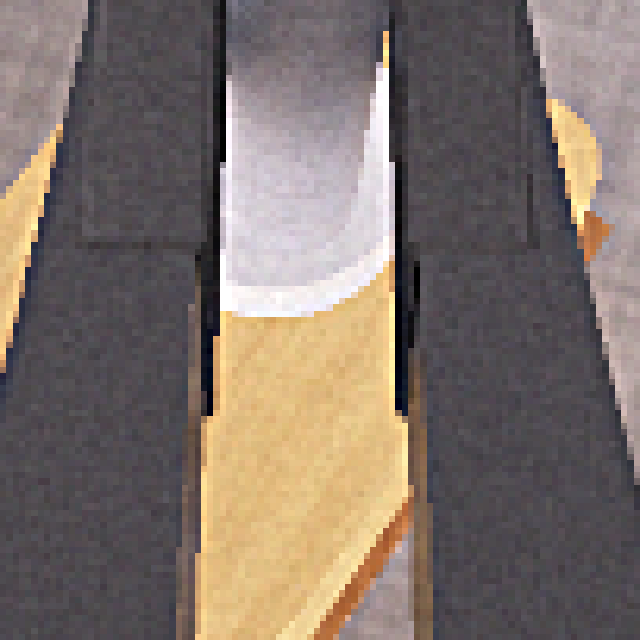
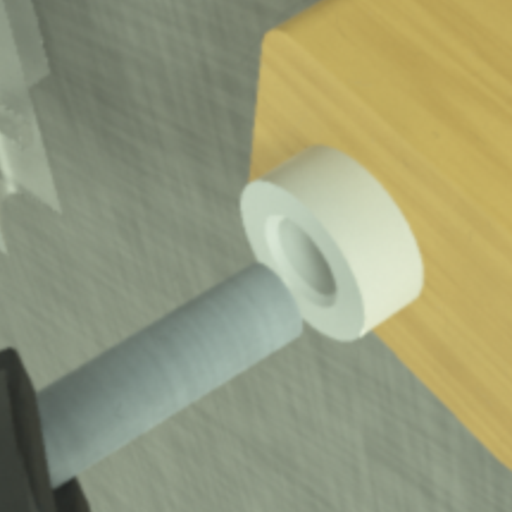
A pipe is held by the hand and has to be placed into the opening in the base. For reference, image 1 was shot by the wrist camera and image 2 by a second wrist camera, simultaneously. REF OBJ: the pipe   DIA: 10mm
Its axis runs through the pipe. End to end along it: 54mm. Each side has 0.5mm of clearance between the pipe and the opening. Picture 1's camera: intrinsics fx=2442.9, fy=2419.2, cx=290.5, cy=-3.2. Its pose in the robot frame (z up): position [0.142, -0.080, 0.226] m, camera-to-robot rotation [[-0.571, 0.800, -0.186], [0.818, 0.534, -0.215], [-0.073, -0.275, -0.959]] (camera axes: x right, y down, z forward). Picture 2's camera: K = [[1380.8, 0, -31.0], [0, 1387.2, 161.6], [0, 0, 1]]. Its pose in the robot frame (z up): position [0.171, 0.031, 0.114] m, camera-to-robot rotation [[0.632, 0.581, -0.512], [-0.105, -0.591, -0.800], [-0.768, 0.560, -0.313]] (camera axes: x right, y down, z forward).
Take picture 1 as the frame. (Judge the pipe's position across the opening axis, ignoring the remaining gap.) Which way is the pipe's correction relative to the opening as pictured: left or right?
Left
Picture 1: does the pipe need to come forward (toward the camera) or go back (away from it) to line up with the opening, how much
back, 6.0 mm
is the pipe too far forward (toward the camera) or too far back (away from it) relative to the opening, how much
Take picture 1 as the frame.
too far forward, 6.0 mm
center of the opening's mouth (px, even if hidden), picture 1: (273, 151)
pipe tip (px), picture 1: (289, 194)
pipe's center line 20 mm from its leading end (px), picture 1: (297, 108)
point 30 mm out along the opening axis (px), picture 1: (268, 16)
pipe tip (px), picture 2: (274, 299)
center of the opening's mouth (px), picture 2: (300, 261)
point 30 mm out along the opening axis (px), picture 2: (101, 391)
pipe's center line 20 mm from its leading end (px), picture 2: (134, 384)
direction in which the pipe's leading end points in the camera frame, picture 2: [0.85, -0.46, 0.26]
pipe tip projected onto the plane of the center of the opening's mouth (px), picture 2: (326, 265)
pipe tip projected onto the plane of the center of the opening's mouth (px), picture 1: (289, 223)
